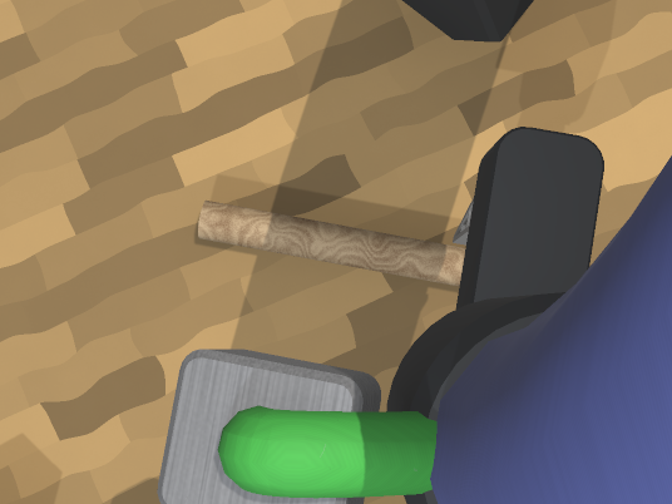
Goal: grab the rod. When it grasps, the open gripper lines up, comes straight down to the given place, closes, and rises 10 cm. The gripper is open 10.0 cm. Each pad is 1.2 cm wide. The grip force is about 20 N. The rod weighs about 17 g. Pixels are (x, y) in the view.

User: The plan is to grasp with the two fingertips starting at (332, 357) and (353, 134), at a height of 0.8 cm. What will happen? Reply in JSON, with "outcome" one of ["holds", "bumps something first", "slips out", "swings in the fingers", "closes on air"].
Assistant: {"outcome": "holds"}
